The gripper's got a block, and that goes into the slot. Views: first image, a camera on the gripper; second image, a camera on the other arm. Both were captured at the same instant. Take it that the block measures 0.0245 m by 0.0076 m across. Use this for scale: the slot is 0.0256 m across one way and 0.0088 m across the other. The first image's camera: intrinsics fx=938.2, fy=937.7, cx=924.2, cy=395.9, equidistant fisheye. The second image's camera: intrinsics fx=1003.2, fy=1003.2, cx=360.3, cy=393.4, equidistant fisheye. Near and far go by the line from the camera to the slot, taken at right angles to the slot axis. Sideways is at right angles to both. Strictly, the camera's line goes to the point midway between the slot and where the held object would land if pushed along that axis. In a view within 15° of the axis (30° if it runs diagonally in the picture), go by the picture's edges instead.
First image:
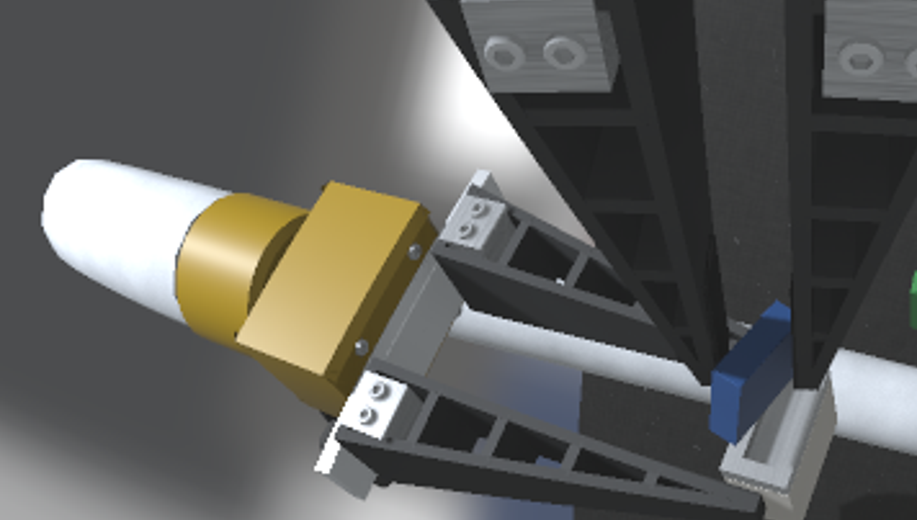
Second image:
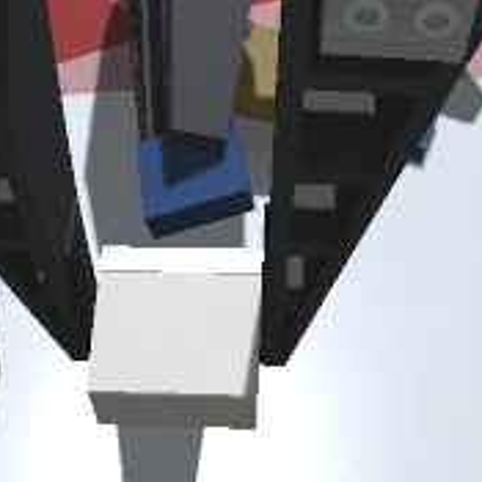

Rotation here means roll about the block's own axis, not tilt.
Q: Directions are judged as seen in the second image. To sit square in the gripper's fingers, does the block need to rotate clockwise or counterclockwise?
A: clockwise
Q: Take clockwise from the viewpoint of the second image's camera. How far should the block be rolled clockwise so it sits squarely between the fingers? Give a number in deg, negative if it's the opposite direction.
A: 30
